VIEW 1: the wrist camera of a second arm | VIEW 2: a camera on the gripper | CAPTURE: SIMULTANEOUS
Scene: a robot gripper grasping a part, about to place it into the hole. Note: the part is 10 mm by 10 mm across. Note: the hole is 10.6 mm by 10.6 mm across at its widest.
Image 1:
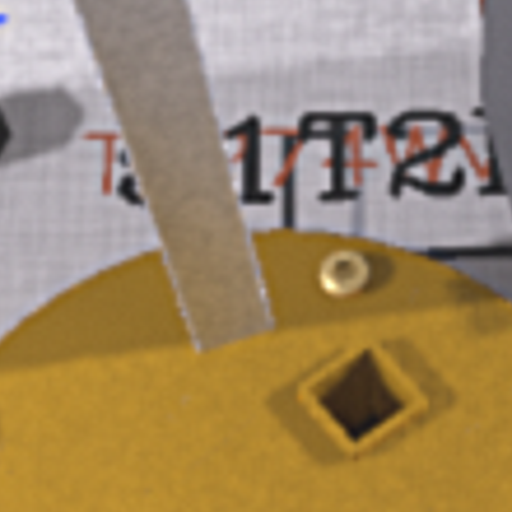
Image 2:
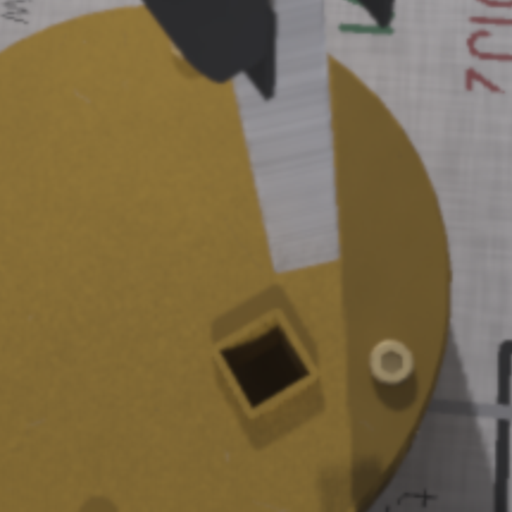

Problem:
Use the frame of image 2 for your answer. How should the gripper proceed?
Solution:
Swing the part's rear end 2° down in the image, pivoting on its tip. Turn it 18° counterclockwise, as seen from its rear end. Shift the part 6 mm left and 16 mm down in the image. Then guide it straight in.
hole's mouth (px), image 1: (361, 394)
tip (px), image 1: (225, 308)
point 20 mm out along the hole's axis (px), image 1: (355, 318)
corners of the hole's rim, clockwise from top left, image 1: (306, 388), (369, 346), (417, 400), (354, 444)
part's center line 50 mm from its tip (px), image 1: (146, 54)
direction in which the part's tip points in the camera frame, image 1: [0.02, 0.41, 0.91]
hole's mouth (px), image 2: (264, 362)
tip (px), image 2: (300, 234)
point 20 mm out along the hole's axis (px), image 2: (257, 335)
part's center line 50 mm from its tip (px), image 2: (280, 96)
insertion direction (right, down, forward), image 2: [0.05, 0.39, 0.92]
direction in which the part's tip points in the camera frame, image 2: [0.07, 0.42, 0.90]
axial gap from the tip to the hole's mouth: 16 mm
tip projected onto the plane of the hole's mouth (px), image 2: (302, 262)
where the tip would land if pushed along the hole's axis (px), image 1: (238, 368)
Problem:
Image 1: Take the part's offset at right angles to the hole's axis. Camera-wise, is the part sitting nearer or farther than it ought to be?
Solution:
farther
